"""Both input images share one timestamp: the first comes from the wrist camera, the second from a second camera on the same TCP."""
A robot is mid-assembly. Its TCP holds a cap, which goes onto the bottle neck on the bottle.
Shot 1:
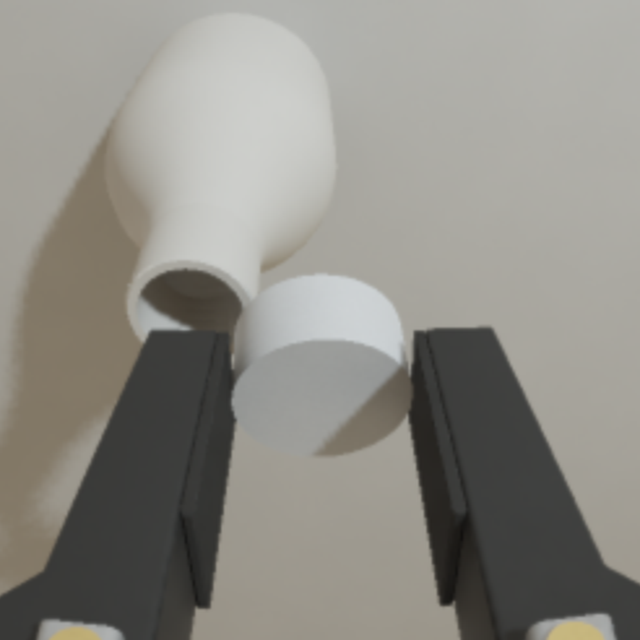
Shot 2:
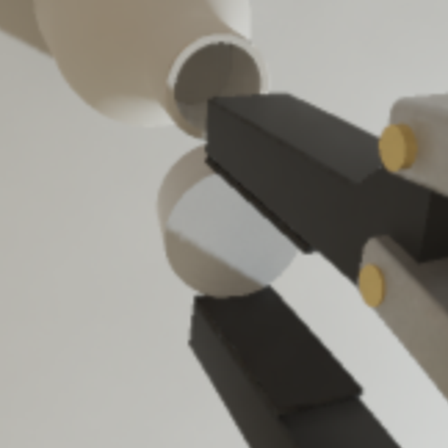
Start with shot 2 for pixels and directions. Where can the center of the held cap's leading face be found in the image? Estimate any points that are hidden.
(221, 201)
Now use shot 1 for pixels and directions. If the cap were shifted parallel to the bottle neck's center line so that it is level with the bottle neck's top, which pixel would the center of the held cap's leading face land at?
(316, 312)
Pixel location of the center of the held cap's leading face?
(317, 337)
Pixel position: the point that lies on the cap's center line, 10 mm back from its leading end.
(321, 387)
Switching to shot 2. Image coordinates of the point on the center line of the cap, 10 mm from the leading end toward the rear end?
(231, 227)
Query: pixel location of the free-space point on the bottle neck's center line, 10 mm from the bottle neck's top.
(235, 104)
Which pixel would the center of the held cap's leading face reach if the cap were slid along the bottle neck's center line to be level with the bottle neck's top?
(212, 188)
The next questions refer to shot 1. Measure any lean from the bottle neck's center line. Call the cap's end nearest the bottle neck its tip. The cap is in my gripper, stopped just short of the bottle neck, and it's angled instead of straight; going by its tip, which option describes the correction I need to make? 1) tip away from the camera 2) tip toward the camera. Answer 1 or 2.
1
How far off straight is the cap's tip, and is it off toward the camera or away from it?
6.5°, toward the camera
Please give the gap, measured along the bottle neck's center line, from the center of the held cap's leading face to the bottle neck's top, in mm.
6 mm
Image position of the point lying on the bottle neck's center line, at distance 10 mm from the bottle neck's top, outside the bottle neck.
(182, 354)
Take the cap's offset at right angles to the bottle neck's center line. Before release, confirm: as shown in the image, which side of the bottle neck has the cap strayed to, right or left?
Right
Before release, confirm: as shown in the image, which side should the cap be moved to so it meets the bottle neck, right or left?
Left
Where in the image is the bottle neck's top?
(190, 314)
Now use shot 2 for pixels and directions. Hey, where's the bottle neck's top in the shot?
(218, 87)
